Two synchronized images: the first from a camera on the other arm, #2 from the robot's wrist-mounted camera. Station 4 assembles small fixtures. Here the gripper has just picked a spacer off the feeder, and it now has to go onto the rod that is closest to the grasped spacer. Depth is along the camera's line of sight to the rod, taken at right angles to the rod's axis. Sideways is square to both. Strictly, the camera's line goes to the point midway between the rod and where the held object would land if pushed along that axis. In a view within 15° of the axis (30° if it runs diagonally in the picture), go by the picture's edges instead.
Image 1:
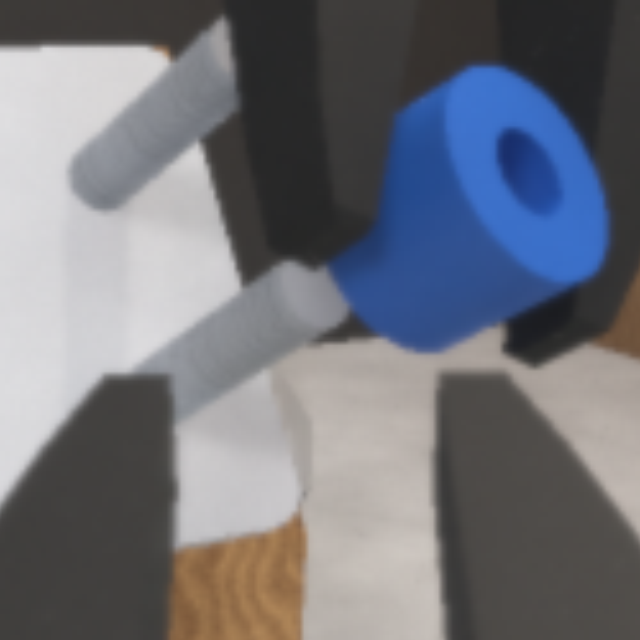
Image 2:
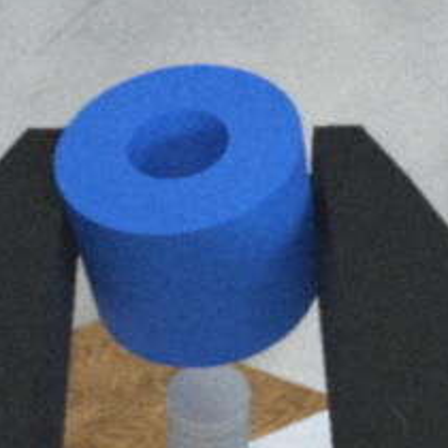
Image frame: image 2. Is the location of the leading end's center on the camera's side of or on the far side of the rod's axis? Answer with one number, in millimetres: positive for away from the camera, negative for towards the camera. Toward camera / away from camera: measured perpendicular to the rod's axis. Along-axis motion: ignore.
1.7
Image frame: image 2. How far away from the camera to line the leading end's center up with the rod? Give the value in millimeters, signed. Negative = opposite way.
-1.7
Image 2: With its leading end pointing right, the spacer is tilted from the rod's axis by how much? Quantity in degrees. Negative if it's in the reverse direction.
8
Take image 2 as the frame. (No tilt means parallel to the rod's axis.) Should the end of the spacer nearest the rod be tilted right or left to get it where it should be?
left
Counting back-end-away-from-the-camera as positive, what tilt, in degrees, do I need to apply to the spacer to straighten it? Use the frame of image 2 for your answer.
6 degrees
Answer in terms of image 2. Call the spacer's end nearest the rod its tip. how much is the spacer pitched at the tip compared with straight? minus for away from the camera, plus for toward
-6°
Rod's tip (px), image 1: (316, 289)
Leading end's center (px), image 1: (394, 249)
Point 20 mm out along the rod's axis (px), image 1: (412, 226)
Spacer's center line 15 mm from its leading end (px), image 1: (489, 195)
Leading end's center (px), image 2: (207, 279)
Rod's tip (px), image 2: (208, 392)
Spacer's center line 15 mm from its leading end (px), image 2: (186, 185)
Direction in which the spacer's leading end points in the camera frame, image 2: [0.14, 0.73, 0.67]
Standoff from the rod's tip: 16.7 mm
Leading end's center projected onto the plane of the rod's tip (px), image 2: (207, 382)
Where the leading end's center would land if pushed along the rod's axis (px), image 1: (315, 300)
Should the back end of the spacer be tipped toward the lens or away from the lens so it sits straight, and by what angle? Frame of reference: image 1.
Toward the lens, 10°
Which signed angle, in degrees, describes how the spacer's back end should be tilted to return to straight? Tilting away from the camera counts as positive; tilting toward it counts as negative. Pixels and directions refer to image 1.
-10°
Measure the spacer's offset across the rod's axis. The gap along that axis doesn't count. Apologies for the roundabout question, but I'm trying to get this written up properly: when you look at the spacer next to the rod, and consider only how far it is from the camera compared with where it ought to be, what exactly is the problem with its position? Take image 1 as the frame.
It's too close to the camera
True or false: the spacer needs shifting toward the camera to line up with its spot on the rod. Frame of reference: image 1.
False
